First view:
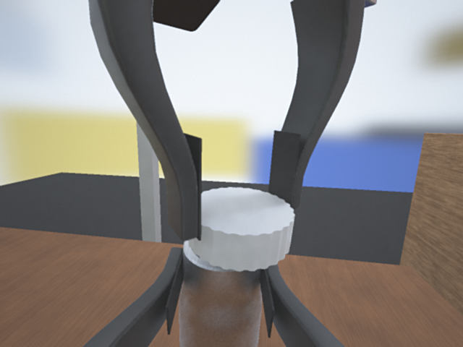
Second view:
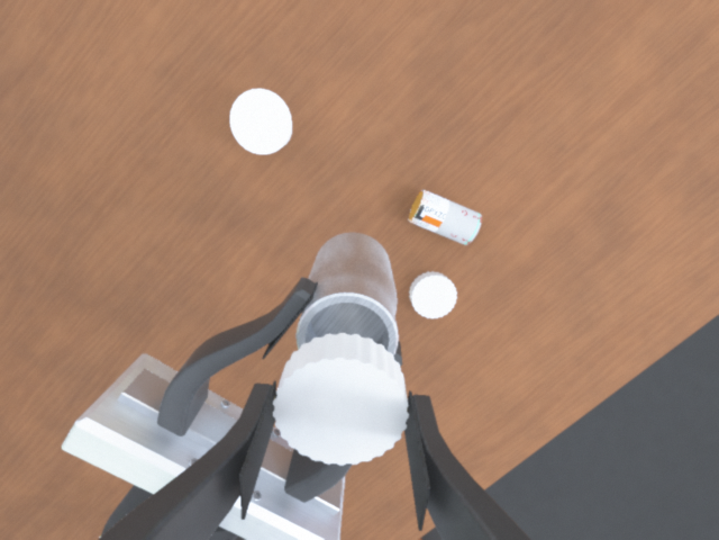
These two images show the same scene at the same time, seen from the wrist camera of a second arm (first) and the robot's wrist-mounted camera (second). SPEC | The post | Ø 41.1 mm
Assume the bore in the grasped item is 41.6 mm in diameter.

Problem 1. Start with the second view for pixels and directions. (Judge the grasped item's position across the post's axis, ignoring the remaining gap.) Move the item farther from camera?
No

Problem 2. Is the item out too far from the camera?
Yes
